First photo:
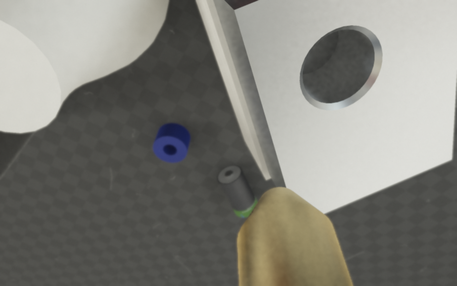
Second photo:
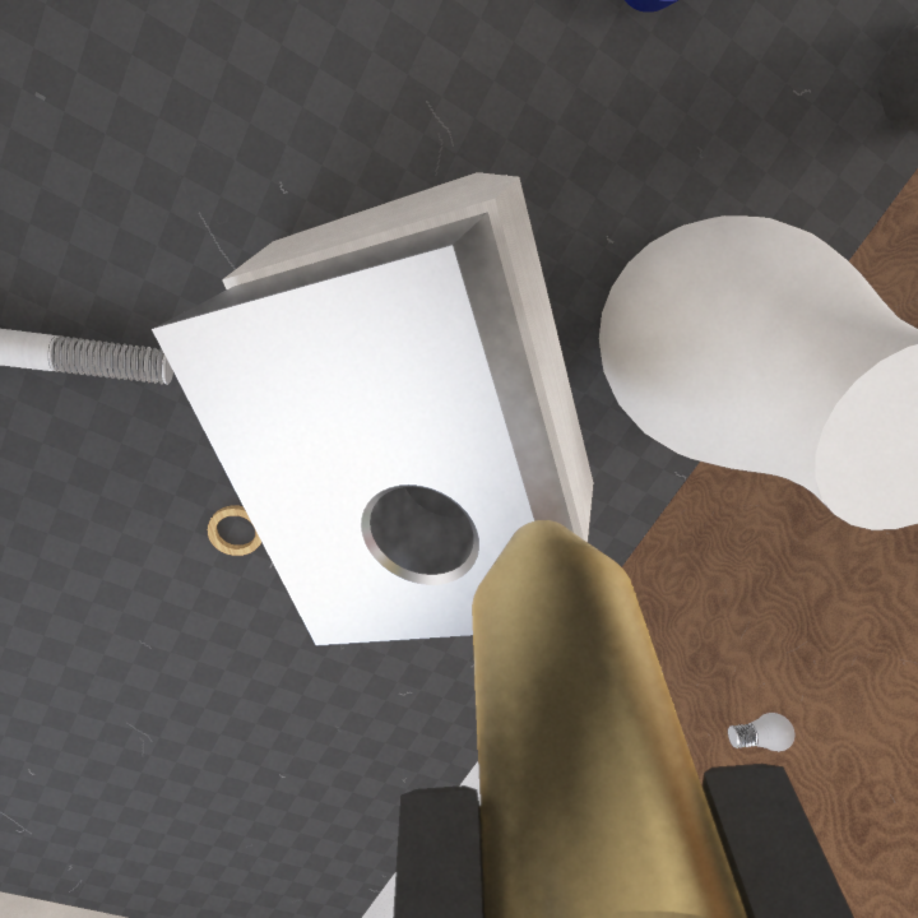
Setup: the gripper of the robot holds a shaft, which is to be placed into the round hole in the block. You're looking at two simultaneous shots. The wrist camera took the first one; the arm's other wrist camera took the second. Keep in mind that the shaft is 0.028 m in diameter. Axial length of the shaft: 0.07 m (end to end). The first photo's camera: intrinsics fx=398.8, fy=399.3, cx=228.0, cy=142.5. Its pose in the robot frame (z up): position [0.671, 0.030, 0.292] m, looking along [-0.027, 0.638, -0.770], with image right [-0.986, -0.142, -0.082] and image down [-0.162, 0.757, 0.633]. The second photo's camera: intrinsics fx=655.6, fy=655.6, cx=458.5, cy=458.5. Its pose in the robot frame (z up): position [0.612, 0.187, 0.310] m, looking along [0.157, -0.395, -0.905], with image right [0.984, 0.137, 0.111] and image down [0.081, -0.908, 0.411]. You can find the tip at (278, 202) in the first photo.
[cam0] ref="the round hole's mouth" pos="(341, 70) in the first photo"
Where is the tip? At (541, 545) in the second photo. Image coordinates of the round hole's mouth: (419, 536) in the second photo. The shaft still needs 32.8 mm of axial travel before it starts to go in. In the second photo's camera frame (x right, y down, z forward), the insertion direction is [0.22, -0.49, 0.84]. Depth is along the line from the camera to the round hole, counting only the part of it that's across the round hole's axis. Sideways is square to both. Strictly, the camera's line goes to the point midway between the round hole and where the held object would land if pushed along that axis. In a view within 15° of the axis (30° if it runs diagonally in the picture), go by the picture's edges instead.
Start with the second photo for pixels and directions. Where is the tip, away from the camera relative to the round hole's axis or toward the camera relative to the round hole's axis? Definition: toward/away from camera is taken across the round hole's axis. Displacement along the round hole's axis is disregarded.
toward
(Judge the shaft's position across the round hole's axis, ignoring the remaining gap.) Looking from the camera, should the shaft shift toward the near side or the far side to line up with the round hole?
Far side
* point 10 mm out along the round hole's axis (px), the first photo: (355, 81)
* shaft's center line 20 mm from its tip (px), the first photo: (287, 249)
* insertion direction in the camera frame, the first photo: [-0.25, -0.53, 0.81]
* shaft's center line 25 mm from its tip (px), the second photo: (559, 645)
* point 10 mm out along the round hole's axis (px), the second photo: (408, 560)
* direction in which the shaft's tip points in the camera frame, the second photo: [-0.01, -0.53, 0.85]
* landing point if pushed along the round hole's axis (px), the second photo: (557, 461)
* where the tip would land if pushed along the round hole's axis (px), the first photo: (248, 147)
